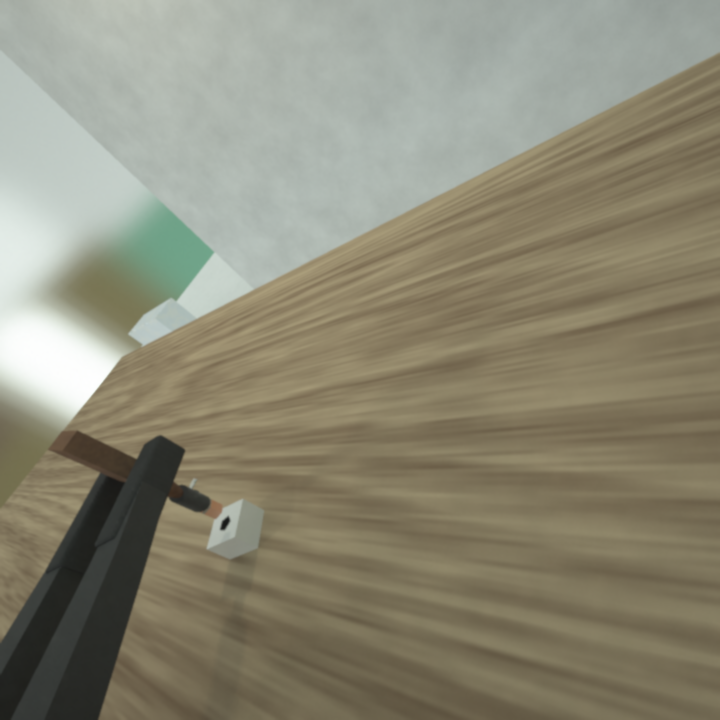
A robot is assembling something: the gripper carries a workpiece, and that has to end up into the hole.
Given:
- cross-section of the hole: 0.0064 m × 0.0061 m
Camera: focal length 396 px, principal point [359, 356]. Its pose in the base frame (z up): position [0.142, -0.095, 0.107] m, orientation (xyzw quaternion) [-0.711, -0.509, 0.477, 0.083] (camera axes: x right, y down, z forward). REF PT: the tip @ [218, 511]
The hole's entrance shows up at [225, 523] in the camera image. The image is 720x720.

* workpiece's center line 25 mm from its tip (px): [164, 487]
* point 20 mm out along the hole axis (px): [184, 503]
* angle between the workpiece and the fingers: 87°
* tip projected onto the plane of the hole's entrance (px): [230, 518]
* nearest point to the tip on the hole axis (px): [212, 517]
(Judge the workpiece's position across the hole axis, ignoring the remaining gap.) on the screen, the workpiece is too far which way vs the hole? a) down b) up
b
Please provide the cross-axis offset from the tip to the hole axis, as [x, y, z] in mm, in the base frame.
[1.3, -2.9, 0.0]
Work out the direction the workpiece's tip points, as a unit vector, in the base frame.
[-0.04, -0.01, -1.00]
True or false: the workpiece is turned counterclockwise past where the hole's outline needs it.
False
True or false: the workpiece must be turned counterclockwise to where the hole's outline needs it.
True
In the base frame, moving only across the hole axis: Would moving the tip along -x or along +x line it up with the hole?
+x
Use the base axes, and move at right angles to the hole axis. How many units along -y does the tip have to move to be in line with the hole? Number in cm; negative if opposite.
0.29
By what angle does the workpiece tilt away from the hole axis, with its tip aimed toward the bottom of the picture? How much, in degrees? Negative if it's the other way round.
-2
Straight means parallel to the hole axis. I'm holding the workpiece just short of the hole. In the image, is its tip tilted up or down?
Up
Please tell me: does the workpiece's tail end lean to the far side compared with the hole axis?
no
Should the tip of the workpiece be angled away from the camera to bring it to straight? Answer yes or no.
no
